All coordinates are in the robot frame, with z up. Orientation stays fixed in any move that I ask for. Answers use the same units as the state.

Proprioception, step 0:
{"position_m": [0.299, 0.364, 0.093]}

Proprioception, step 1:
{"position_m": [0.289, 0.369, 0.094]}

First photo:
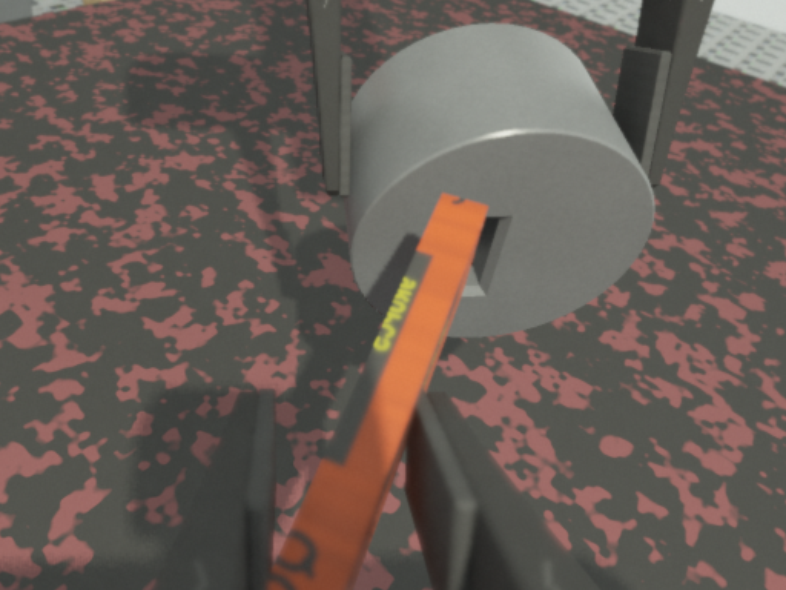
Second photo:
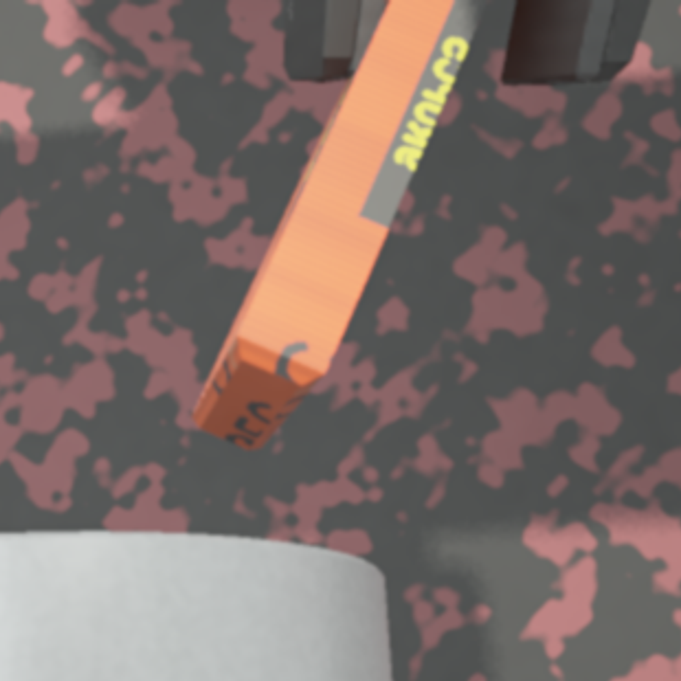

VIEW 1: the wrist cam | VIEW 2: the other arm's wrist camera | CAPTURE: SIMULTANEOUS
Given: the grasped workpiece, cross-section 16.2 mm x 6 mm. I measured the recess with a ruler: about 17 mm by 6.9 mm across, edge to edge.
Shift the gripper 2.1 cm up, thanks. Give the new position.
[0.289, 0.369, 0.115]
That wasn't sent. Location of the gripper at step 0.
[0.299, 0.364, 0.093]
